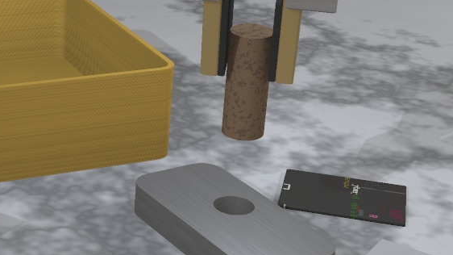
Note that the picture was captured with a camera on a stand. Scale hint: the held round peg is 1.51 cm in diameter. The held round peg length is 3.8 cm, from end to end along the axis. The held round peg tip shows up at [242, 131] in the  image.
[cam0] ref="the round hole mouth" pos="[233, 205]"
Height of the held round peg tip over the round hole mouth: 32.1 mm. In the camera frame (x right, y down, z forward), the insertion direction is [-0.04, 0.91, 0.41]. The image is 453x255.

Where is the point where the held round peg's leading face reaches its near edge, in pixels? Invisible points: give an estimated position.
[241, 140]
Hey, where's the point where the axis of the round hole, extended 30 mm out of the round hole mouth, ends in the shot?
[241, 132]
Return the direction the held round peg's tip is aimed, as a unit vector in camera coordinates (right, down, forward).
[-0.03, 0.90, 0.44]
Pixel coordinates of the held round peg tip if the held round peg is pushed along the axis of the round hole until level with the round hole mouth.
[234, 211]
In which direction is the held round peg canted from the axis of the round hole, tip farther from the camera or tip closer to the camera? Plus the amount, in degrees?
2 deg farther
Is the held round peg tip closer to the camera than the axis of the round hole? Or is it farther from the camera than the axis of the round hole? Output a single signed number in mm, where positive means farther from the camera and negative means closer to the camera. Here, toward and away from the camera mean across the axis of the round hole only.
-4.5
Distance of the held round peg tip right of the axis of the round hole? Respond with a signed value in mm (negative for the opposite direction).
0.4
